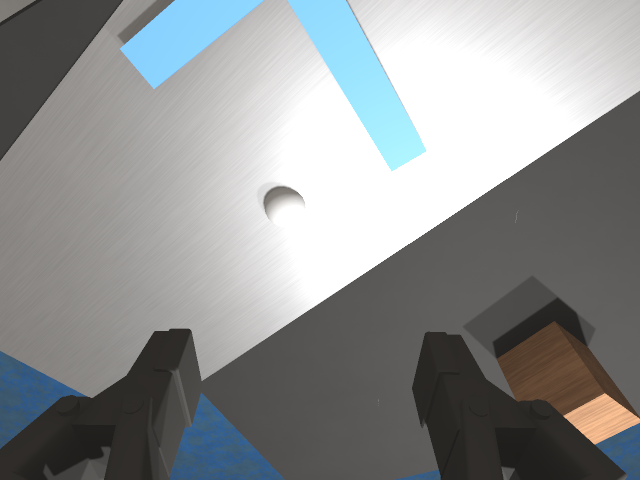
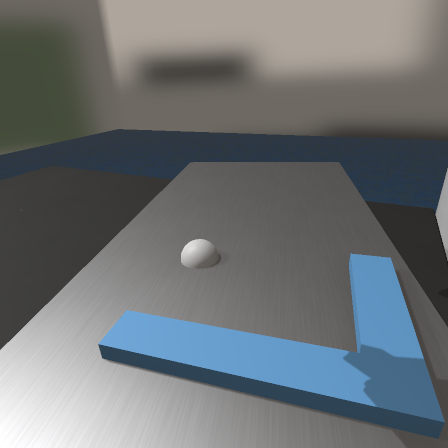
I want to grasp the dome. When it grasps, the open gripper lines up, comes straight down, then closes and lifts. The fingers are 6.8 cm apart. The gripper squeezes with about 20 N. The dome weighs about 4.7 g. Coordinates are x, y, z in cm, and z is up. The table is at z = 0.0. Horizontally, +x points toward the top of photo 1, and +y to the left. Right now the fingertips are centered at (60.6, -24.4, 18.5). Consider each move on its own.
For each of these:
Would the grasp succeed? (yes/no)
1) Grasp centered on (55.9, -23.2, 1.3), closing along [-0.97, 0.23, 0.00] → no
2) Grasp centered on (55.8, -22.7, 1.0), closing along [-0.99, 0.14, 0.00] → no
